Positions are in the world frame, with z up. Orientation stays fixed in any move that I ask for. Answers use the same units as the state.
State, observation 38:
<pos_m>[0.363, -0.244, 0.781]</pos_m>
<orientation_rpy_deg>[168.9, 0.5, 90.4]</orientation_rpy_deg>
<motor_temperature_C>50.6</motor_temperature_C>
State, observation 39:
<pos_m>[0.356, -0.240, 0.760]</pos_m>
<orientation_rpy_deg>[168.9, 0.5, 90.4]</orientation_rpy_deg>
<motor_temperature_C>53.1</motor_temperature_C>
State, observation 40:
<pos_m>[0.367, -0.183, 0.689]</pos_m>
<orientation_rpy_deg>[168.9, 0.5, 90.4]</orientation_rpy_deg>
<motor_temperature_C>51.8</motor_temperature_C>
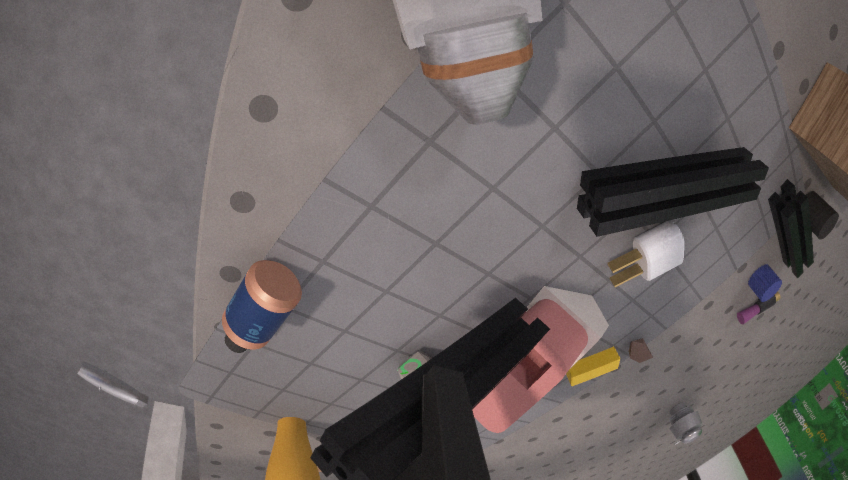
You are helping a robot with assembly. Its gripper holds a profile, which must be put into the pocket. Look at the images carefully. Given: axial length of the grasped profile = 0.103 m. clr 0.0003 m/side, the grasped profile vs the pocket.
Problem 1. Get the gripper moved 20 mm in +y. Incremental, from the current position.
[0.000, 0.020, 0.000]
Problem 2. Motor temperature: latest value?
51.8 C
